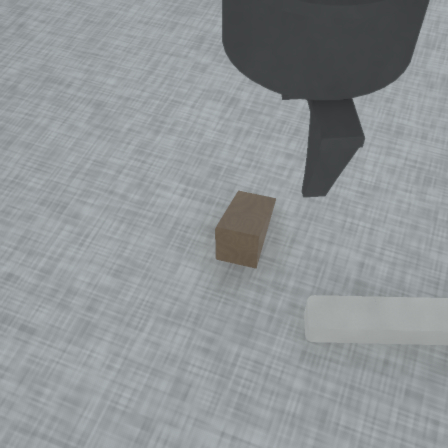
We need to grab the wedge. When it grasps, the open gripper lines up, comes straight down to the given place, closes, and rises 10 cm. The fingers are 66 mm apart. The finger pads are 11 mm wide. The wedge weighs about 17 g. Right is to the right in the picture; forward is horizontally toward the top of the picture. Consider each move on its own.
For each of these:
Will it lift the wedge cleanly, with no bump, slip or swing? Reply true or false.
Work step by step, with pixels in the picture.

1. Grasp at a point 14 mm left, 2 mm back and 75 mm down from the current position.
Open fingertips: [260, 190] and [273, 276]
Their height above the table: 20 mm
Way in: clear.
The fingers overlap it by 10 mm from their tips.
They meet a corner or a slope.
That's too steep for friction to hold.
Answer: false

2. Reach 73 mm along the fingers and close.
Open fingertips: [281, 186] and [297, 271]
Their height above the table: 21 mm
Way in: clear.
Between the pads: nothing. They close 8 mm to the side of it.
Answer: false
